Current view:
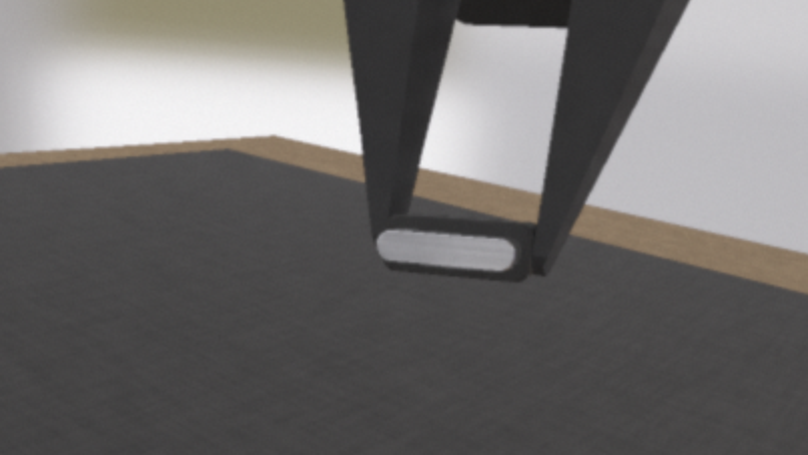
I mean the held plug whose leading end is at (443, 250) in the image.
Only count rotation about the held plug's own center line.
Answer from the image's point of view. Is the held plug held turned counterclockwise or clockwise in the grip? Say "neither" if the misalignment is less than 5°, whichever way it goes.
neither
